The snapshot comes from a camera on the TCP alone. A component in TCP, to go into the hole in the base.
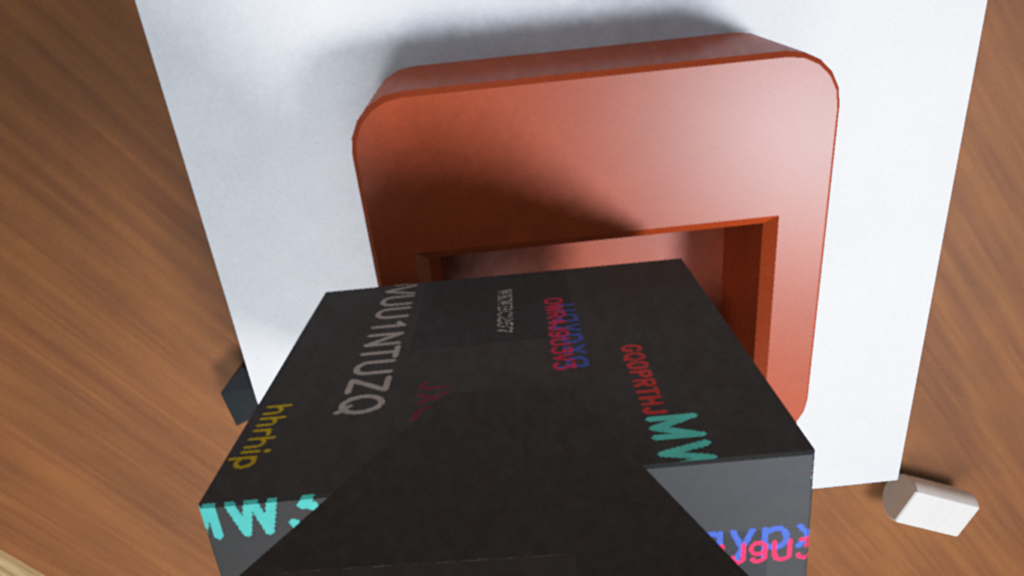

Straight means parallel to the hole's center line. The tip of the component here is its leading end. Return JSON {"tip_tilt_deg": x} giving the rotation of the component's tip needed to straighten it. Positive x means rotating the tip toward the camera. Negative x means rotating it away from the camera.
{"tip_tilt_deg": 4.5}
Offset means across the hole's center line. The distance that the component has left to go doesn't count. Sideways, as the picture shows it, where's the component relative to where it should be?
Too far left
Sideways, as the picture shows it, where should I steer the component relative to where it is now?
Further right
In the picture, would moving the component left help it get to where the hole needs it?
No
